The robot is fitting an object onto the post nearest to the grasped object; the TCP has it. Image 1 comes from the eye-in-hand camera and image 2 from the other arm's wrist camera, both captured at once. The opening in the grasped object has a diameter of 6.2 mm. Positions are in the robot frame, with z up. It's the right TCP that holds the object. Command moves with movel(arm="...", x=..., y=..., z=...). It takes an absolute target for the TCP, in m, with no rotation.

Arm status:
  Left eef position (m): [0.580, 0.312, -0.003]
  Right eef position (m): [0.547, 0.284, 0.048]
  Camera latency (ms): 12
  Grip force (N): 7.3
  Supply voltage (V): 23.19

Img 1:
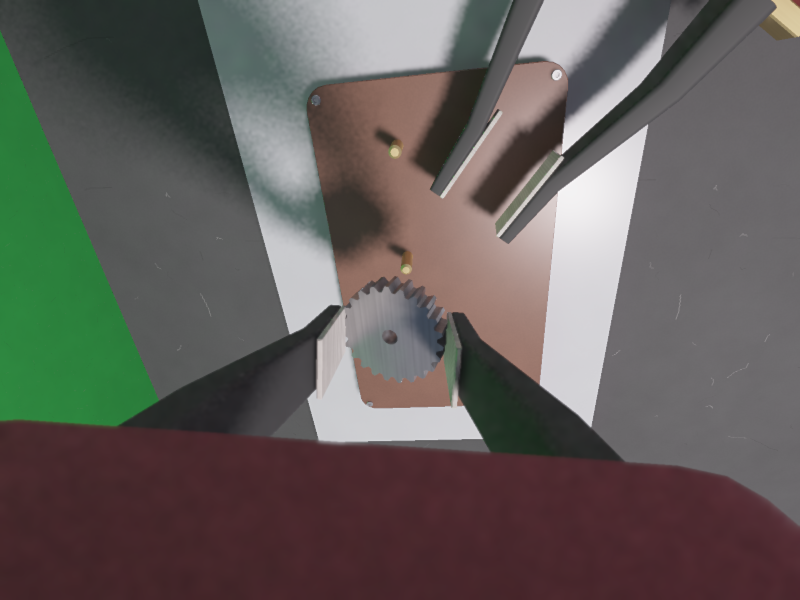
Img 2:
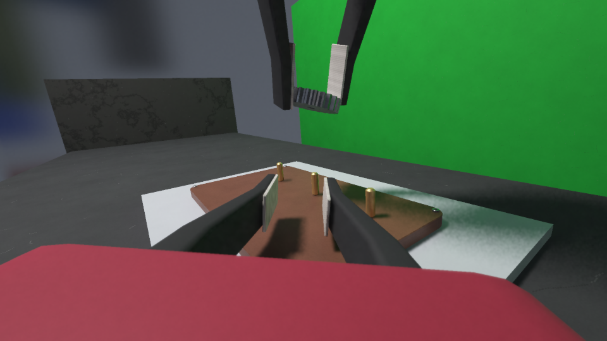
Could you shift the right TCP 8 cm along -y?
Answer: movel(arm="right", x=0.547, y=0.204, z=0.048)
